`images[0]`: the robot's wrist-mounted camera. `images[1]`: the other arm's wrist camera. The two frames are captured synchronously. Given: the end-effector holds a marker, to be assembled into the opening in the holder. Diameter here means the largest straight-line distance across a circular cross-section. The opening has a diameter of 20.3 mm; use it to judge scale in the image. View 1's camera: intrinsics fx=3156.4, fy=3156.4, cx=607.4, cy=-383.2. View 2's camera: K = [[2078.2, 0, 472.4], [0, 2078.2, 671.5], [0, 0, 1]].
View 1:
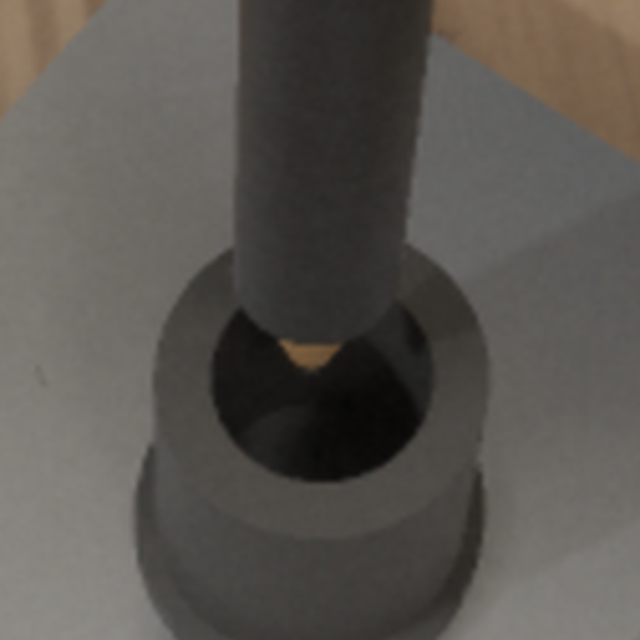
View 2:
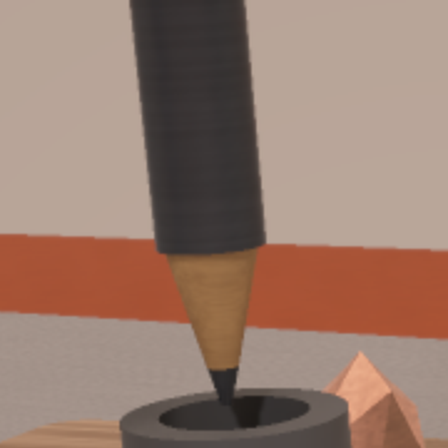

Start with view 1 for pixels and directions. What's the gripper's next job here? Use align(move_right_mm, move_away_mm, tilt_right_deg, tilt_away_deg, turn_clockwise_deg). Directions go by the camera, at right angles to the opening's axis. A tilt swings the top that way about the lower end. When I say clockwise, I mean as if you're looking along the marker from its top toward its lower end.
align(1.3, 0.0, 0, 0, 0)
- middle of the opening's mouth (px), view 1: x=322, y=375
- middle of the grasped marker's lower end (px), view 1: x=308, y=368
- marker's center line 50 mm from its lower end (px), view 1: x=329, y=104
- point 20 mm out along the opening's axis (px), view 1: x=331, y=280
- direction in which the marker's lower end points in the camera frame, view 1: [-0.11, 0.60, 0.79]
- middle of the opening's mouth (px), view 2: x=234, y=412
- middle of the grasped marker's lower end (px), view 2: x=226, y=404
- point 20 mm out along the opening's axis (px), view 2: x=220, y=262
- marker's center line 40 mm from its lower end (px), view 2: x=196, y=94
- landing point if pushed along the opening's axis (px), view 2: x=227, y=414
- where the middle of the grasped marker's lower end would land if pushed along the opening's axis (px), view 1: x=308, y=374
